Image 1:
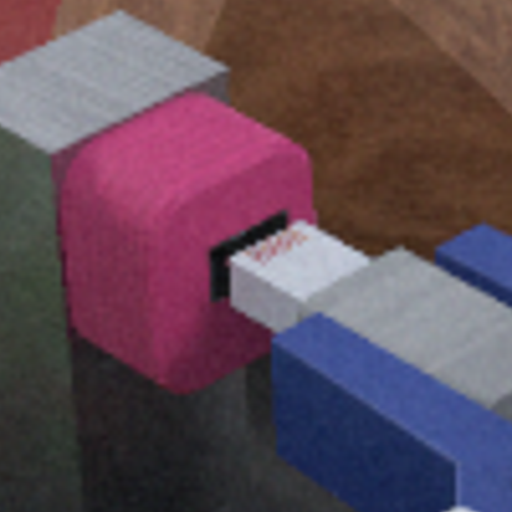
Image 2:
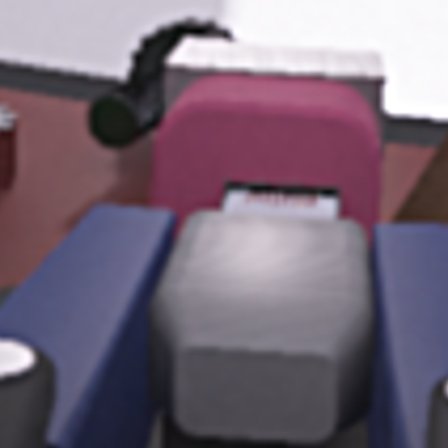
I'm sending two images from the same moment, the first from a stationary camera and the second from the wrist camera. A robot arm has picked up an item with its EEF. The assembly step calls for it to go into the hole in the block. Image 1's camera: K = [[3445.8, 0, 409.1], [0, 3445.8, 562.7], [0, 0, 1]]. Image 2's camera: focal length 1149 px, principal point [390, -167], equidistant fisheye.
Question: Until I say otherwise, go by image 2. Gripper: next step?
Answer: It's lined up and straight, so slide it straight in.
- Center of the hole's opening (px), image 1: [250, 255]
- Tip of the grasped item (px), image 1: [265, 262]
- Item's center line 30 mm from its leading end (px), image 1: [441, 362]
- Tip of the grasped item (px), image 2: [281, 223]
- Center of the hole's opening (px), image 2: [280, 217]
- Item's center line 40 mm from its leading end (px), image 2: [258, 375]
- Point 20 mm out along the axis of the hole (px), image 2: [270, 279]
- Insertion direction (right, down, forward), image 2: [-0.05, 0.03, 1.00]
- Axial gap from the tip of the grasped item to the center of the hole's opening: 2.5 mm
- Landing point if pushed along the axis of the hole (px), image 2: [282, 216]
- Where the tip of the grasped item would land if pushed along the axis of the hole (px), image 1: [251, 254]
